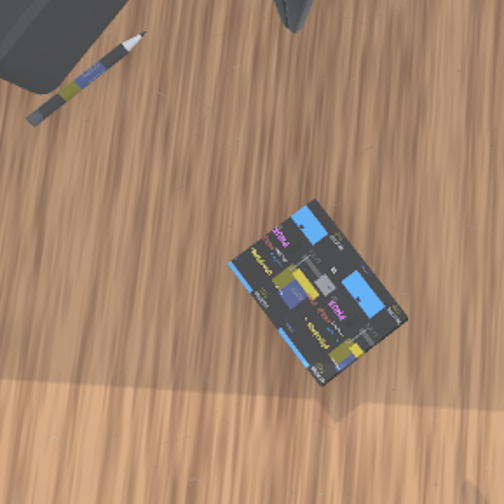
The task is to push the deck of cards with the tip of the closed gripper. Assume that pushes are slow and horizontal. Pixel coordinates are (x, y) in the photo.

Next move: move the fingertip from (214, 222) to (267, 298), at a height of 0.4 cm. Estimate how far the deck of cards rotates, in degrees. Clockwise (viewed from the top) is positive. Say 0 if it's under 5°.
-20
